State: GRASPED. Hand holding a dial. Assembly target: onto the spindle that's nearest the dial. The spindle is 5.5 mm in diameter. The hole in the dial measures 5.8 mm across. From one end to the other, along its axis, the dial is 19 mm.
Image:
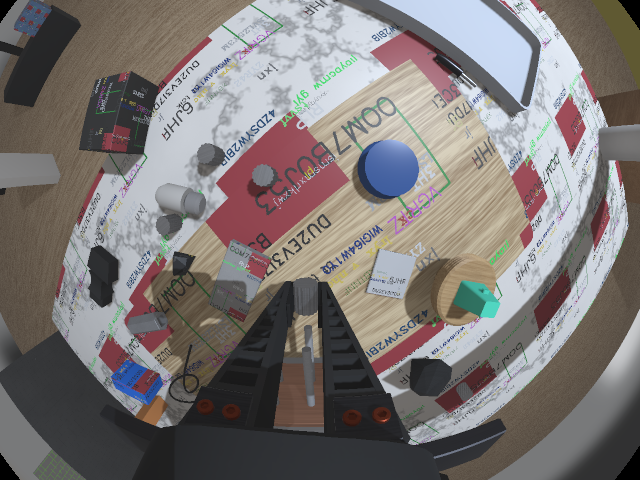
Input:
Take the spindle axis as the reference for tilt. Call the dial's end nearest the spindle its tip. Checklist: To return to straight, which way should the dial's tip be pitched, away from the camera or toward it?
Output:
The tip should be pitched 5° toward the camera.

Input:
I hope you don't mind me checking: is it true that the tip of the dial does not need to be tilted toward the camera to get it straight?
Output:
No

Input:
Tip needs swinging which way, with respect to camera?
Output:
Toward the camera.

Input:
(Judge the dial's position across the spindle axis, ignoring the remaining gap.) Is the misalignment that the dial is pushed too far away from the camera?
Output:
No

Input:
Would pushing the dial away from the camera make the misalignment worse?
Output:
No

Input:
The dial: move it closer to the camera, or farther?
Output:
Farther
